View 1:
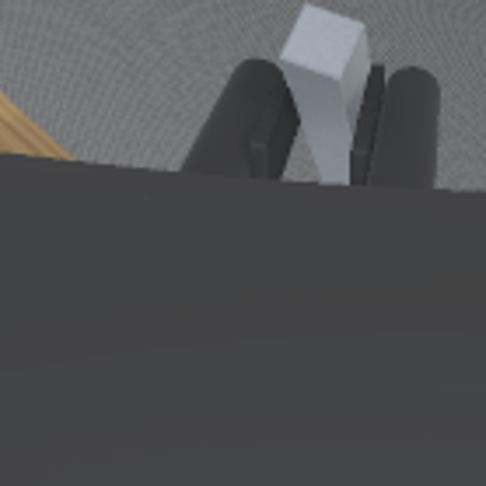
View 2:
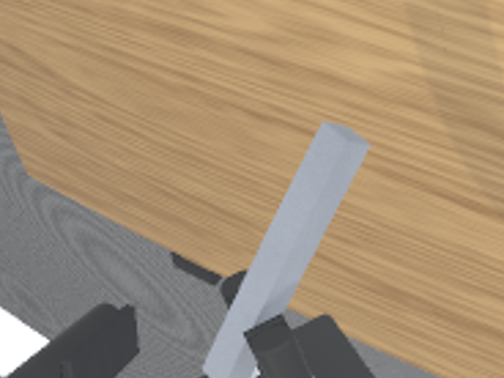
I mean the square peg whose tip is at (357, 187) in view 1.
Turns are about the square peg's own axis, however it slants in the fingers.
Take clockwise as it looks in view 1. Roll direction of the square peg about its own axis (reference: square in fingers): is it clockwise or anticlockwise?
clockwise
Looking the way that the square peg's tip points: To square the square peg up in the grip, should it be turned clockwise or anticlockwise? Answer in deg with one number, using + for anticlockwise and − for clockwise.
18
